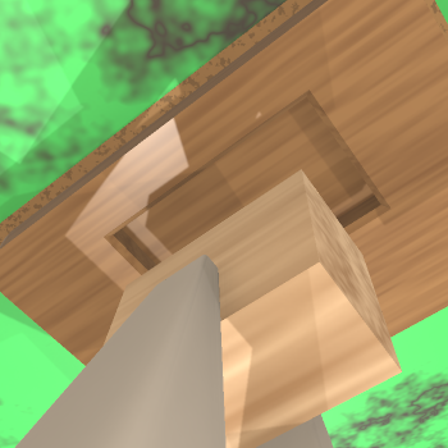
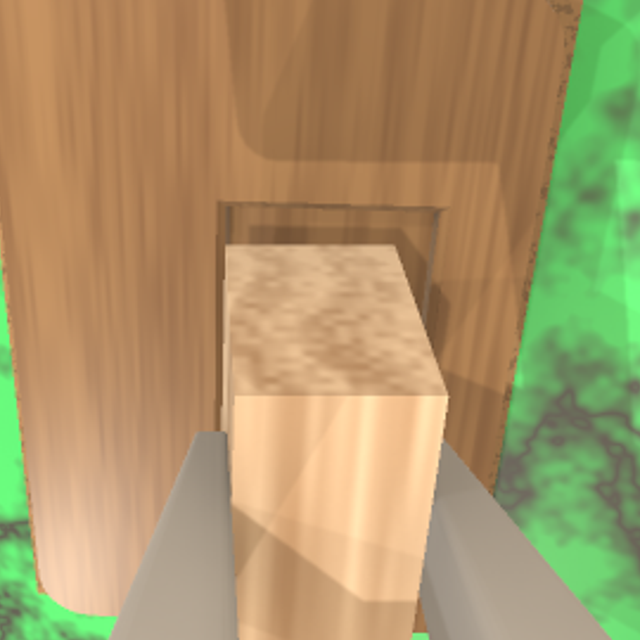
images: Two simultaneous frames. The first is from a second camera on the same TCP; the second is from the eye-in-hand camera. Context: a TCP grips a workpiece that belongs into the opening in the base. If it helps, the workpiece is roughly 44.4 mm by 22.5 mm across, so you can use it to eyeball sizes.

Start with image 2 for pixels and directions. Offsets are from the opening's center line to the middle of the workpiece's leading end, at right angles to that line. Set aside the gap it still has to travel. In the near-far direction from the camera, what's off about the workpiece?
It's too near the camera.
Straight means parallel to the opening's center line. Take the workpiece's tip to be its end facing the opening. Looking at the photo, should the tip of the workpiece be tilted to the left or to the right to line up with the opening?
To the right.
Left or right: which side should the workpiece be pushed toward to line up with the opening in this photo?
right
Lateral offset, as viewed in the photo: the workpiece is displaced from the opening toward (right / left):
Left
